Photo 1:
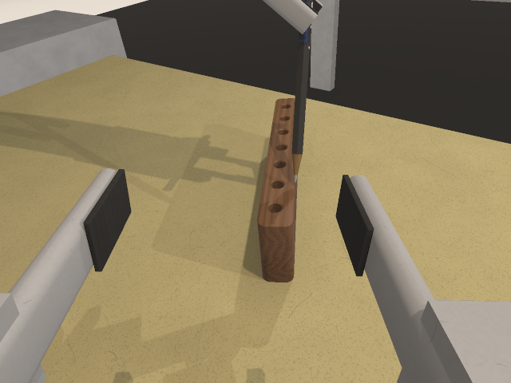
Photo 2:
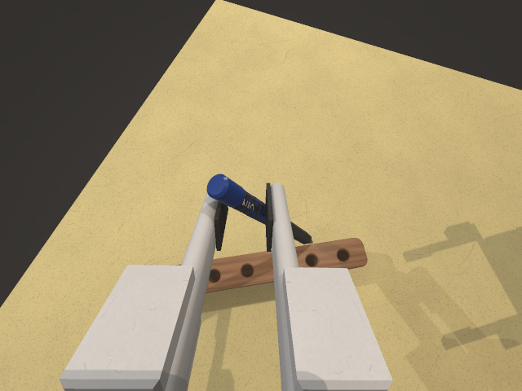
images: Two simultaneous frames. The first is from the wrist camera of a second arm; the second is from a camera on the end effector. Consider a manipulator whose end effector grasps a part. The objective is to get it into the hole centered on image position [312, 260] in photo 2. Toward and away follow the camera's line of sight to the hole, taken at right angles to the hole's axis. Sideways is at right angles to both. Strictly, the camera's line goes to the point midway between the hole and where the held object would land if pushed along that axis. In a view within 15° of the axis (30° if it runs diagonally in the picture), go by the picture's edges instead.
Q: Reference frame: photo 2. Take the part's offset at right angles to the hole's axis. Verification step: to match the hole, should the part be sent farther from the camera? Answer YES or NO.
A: NO

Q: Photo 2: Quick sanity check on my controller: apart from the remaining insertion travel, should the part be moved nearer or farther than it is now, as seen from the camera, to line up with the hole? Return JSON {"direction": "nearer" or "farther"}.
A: {"direction": "nearer"}

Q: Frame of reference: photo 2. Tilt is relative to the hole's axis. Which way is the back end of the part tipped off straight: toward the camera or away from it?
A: The back end is tipped toward the camera.

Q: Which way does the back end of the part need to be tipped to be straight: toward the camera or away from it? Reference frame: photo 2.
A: The back end needs to be tipped away from the camera.
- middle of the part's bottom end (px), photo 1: (295, 182)
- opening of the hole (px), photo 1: (277, 184)
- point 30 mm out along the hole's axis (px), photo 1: (275, 152)
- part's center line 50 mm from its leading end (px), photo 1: (299, 116)
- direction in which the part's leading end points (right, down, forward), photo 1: [-0.04, 0.98, 0.22]
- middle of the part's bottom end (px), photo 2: (312, 242)
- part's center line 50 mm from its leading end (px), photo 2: (295, 232)
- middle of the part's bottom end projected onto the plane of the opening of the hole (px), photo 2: (311, 243)
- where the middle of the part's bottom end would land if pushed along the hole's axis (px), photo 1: (295, 186)
